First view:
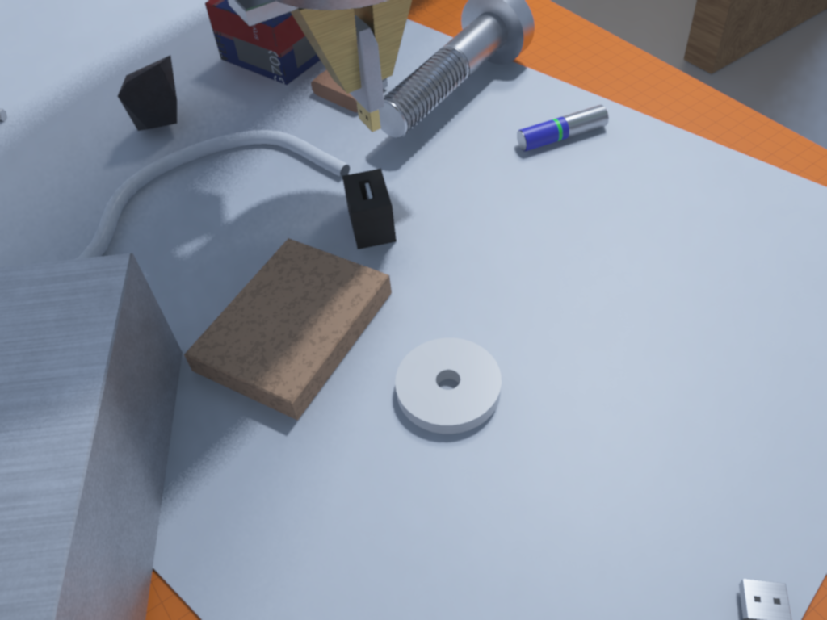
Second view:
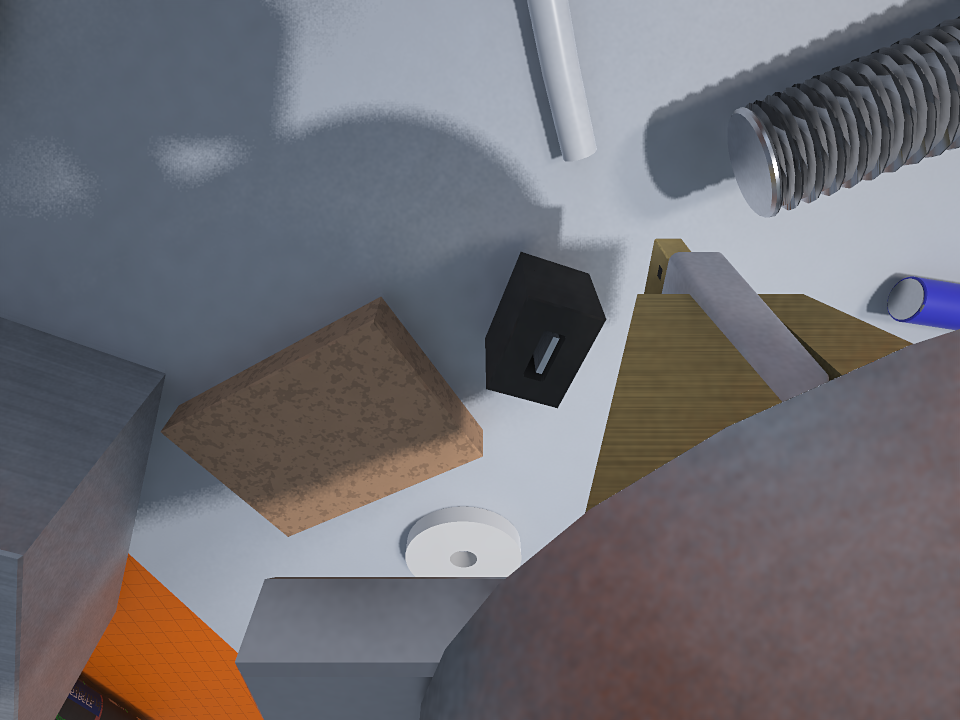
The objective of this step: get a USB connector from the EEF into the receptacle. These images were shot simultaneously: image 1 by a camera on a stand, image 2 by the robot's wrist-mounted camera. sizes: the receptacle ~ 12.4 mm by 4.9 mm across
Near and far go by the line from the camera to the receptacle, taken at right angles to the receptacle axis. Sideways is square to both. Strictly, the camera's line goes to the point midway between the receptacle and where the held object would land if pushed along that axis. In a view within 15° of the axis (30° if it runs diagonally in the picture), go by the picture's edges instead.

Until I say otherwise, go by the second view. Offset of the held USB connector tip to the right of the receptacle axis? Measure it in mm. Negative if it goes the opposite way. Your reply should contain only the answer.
25.3
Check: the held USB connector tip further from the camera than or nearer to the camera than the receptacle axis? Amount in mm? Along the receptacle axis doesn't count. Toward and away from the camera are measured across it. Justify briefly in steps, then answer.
The second view: tip at x=661, y=271, receptacle at x=543, y=356
The first view: tip at x=369, y=123, receptacle at x=366, y=189
Let g be the gap along the axis, d the offset away from the second view's camera, and s the offset to the right in the second view
s ≈ 25.3 mm
In the second view it looks -10.8 mm out along the axis: 0.58 g + 0.8 d - 0.15 s = -10.8
In the first view it looks 27.5 mm out along the axis: 0.76 g - 0.45 d + 0.47 s = 27.5
Solving: g = 10.7 mm, d = -16.5 mm
Answer: 16.5 mm nearer
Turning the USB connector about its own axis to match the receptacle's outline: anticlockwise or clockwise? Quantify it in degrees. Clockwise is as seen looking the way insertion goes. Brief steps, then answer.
Across its tip, its midline runs from x=647, y=271 to x=674, y=271
Matched to the receptacle, that would run from x=649, y=267 to x=672, y=275
So it's rolled about 19° anticlockwise
Answer: 19° clockwise
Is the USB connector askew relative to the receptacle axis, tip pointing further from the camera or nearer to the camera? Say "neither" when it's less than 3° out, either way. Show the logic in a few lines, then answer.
If it were straight, the USB connector would be seen about 31° from end-on
It's seen about 32° from end-on
Its tail end leans 32 - 31 = 1° further from the camera, so its tip points nearer to the camera
Answer: neither
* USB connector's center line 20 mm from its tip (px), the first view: x=364, y=83
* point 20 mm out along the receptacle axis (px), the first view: x=360, y=151
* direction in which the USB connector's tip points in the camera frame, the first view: [0.06, 0.64, 0.77]
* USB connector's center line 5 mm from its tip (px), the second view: x=669, y=285
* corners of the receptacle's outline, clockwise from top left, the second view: x=544, y=329, x=566, y=336, x=543, y=382, x=522, y=376
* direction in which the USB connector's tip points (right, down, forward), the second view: [-0.01, -0.58, 0.82]
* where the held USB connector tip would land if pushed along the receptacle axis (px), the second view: x=644, y=245
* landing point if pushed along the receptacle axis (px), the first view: x=372, y=144
